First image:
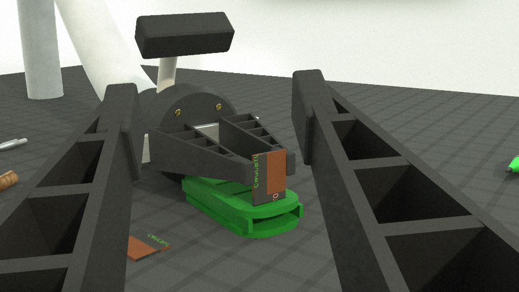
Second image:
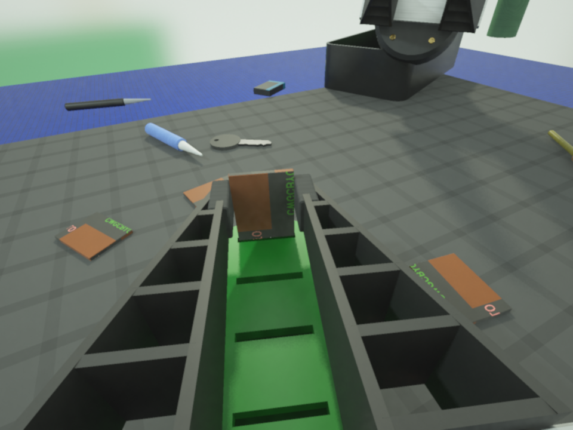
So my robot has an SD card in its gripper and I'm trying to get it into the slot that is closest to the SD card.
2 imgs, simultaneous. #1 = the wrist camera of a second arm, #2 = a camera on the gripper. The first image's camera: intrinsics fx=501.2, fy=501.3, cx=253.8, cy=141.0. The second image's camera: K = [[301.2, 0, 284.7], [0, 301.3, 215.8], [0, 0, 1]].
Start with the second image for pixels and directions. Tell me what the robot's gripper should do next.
It's lined up and straight, so guide it straight in.
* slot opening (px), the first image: (269, 201)
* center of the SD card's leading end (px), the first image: (269, 201)
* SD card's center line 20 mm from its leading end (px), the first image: (269, 170)
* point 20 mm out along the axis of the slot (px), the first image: (269, 170)
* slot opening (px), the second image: (266, 237)
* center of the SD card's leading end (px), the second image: (266, 236)
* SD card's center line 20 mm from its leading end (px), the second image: (263, 198)
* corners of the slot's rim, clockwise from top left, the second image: (237, 237), (294, 232), (295, 237), (237, 242)
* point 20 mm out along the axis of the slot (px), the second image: (263, 199)
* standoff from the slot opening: 0 mm
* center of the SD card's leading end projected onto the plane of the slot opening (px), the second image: (266, 236)
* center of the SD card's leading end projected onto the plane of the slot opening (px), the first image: (269, 201)
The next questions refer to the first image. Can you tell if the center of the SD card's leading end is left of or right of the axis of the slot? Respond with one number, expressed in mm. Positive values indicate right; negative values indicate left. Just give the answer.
0
